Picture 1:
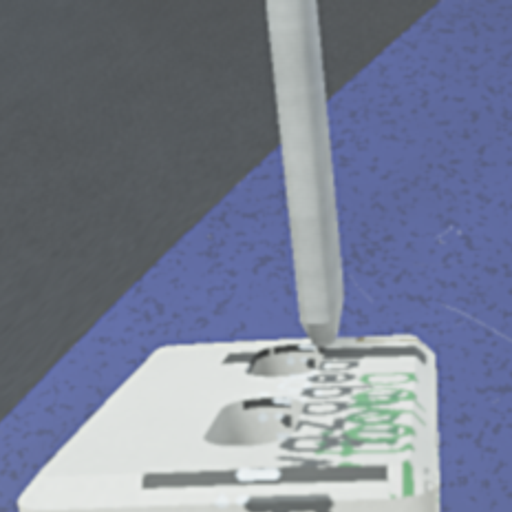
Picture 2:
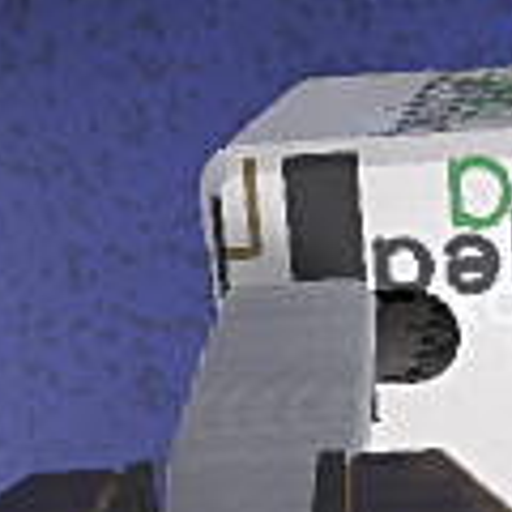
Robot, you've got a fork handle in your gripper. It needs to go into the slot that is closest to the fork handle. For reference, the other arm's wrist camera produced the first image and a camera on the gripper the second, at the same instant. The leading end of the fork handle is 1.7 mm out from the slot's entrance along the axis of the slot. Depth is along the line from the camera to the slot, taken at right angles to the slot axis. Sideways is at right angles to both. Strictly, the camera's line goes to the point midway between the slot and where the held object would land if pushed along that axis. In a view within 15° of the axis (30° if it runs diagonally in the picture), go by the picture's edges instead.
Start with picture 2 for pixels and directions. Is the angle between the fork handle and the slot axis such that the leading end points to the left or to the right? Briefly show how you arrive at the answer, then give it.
Leading end at (298, 296)
50 mm back along its center line: (268, 458)
If it were straight, that would be at (195, 447)
The difference has a component of 68.3 px to the right
At about 13.76 px/mm, that's 68.3 / 13.76 = 5.0 mm
Its back end leans asin(5.0 / 50) = 6° that way, so its leading end points to the left
Final answer: Left
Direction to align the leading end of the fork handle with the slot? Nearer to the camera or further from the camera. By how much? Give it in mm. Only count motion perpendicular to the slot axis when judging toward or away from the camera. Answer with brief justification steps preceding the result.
Picture 2: leading end at (298, 296), slot at (359, 338)
Picture 1: leading end at (325, 336), slot at (286, 359)
Let g be the gap along the axis, d the offset away from picture 2's camera, and s the offset to the right in picture 2
s ≈ -6.9 mm
In picture 2 it looks -0.8 mm out along the axis: 0.27 g + 0.96 d + 0.06 s = -0.8
In picture 1 it looks 2.6 mm out along the axis: 0.98 g + 0.15 d - 0.16 s = 2.6
Solving: g = 1.7 mm, d = -0.9 mm
Final answer: Further, 0.9 mm
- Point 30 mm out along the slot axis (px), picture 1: (269, 121)
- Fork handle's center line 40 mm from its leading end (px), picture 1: (294, 27)
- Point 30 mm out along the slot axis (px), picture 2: (313, 425)
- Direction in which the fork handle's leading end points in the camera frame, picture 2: [0.05, -0.35, 0.94]
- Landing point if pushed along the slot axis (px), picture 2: (301, 292)
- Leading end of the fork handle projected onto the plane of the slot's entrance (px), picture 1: (326, 349)
